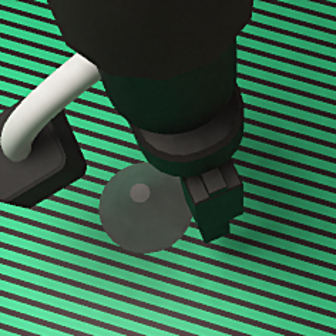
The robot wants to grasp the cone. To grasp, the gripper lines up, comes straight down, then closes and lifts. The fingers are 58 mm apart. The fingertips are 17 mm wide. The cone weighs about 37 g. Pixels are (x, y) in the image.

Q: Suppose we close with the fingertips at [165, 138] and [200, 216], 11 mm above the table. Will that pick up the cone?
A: No
